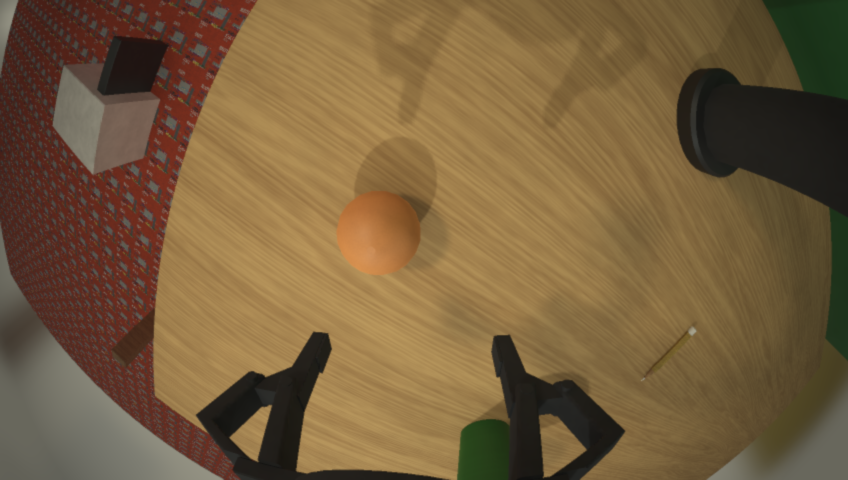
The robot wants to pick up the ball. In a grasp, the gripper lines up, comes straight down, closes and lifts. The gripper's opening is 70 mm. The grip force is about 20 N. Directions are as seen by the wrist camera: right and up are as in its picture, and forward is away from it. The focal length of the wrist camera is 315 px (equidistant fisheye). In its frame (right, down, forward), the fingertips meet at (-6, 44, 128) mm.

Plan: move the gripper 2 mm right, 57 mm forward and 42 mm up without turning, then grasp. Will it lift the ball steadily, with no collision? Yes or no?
No

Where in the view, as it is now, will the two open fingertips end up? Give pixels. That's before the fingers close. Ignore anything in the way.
(359, 243) and (477, 243)
